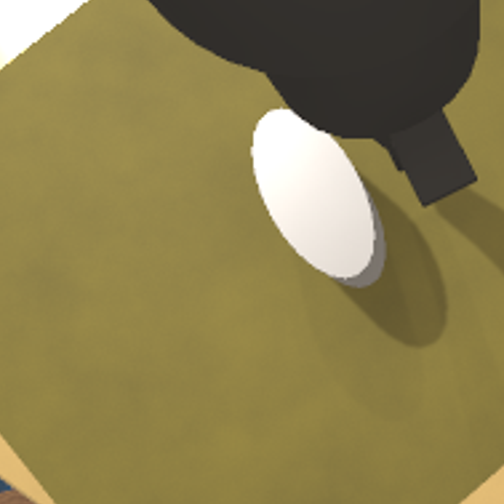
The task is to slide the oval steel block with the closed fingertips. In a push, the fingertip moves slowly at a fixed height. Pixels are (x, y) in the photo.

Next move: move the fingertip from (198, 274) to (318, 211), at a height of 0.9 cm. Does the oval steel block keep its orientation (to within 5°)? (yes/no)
yes

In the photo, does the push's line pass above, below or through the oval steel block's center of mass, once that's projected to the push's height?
Through it

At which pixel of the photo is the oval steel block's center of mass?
(322, 202)
